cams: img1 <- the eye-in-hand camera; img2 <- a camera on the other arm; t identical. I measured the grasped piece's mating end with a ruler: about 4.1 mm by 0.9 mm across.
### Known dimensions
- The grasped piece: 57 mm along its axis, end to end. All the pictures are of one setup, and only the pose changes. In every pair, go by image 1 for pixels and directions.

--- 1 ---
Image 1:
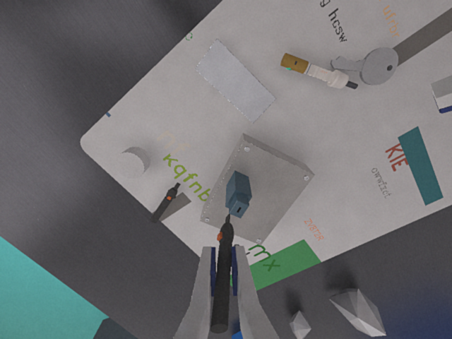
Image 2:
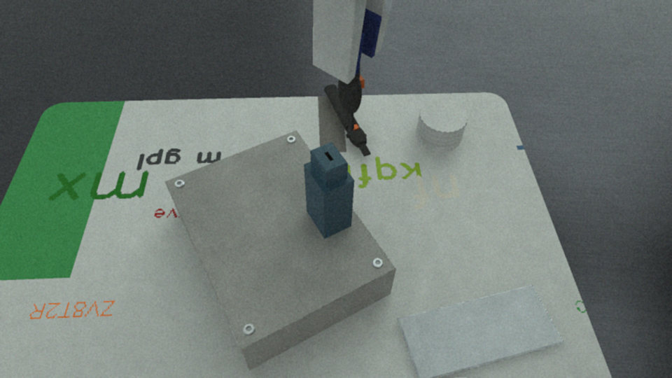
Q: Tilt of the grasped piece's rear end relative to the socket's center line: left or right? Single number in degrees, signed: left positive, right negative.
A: 2.4
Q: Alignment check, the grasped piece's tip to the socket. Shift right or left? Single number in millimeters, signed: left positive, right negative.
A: -7.1
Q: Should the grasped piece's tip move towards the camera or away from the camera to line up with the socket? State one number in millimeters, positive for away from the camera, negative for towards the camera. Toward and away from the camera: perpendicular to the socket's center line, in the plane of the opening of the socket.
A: 4.5
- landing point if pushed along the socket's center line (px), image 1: (228, 204)
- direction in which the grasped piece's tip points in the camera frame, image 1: [0.06, -0.49, 0.87]

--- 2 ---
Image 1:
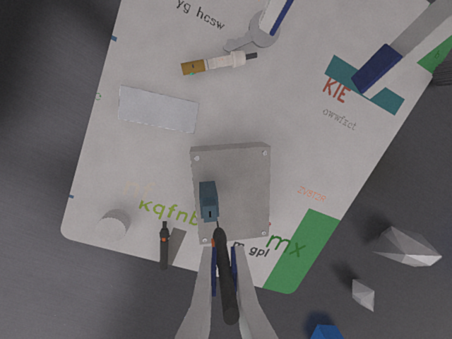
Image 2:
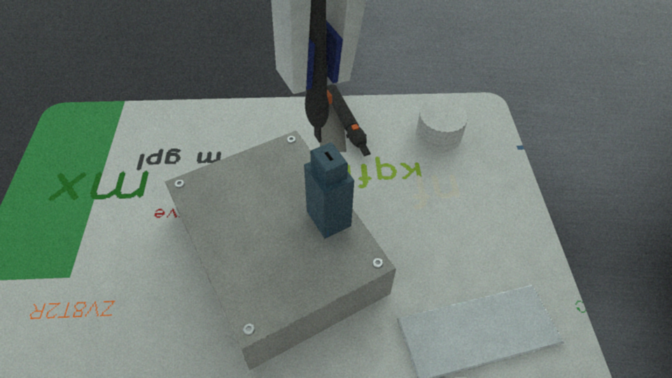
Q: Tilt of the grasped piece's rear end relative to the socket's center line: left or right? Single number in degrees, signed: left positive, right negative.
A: 0.0
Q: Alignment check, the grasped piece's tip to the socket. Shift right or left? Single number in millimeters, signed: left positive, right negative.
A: 3.8
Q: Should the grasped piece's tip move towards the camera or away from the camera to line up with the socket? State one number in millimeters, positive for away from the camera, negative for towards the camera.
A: -1.2
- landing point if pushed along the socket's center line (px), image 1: (216, 215)
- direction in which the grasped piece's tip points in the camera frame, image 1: [-0.13, -0.29, 0.95]

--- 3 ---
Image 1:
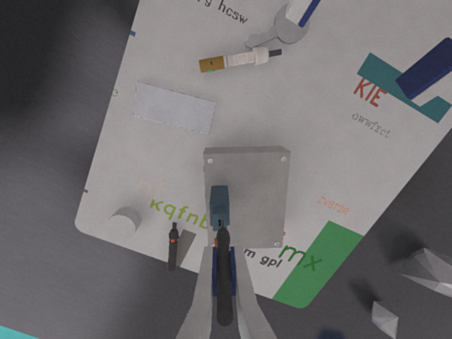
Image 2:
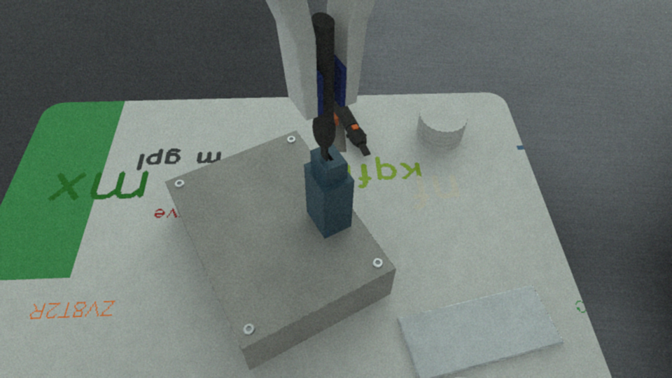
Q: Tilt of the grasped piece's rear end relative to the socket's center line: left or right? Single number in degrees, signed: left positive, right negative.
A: 0.0
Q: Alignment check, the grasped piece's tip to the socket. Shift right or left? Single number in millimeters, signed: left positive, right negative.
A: 1.9
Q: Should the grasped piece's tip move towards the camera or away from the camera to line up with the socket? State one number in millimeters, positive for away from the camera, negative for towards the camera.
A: 0.0
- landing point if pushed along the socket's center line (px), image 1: (222, 222)
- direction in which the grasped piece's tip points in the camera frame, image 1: [-0.03, -0.31, 0.95]

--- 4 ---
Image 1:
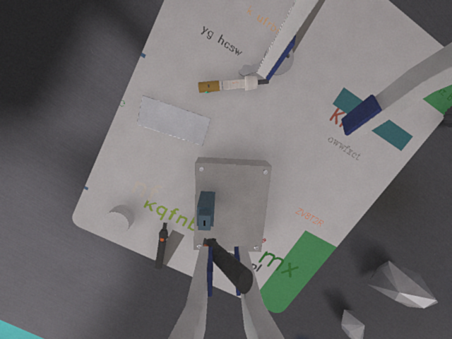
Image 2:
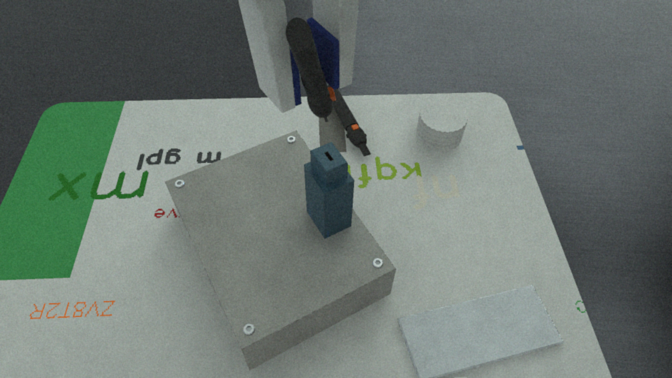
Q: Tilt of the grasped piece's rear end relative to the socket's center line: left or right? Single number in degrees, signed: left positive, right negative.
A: -16.1
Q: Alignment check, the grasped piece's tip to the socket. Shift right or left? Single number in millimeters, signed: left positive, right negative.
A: 1.3
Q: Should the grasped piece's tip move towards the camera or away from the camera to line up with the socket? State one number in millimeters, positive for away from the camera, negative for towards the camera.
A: -0.1
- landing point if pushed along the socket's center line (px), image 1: (206, 223)
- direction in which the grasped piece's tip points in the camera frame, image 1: [-0.36, 0.10, 0.93]

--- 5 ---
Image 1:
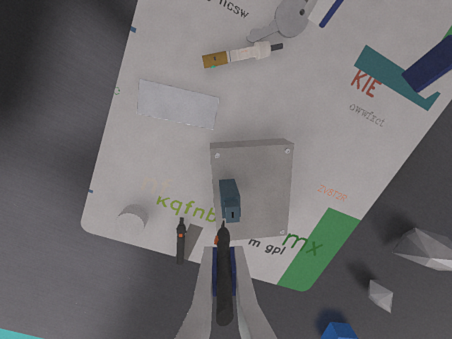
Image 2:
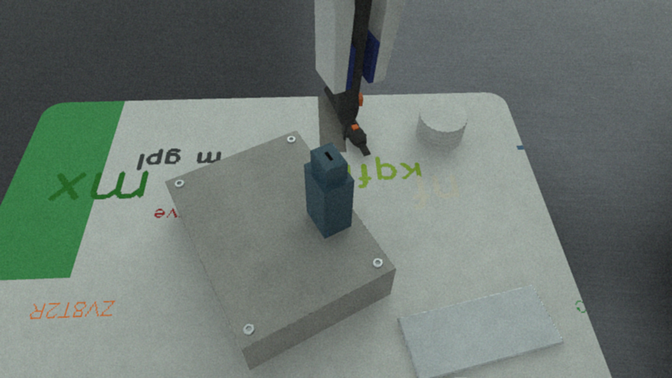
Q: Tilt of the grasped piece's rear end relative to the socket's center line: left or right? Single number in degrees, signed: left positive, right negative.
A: 3.0
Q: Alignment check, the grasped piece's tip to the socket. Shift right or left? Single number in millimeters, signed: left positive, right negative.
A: -7.1
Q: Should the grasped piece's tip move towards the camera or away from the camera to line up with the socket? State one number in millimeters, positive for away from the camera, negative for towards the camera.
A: -0.7
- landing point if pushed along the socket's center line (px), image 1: (222, 217)
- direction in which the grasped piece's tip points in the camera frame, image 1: [-0.03, -0.31, 0.95]
